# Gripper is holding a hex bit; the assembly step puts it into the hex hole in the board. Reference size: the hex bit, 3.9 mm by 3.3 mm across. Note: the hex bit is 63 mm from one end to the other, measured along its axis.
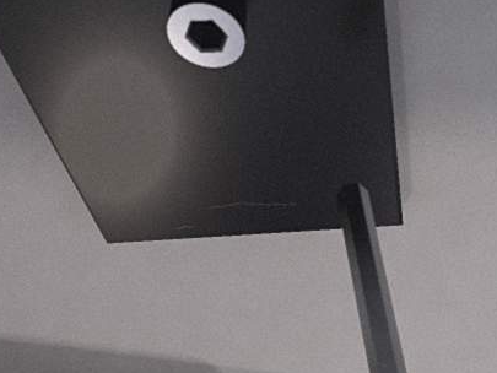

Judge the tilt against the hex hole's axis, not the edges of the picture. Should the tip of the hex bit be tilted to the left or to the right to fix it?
The tip should be tilted to the right.
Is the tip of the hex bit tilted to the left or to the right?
The tip is tilted to the left.
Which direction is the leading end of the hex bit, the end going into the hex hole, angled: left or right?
left
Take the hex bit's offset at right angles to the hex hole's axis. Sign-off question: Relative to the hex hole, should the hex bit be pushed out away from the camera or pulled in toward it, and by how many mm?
In toward the camera, 11.6 mm
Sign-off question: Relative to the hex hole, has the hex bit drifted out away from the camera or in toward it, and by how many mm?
Out away from the camera, 11.6 mm
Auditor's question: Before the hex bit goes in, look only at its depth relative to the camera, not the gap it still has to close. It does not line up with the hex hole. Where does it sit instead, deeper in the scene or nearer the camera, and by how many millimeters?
Deeper in the scene, 11.6 mm
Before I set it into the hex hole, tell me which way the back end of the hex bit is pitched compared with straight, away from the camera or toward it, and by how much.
Away from the camera by 2°
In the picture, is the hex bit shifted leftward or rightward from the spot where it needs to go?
It's shifted rightward.
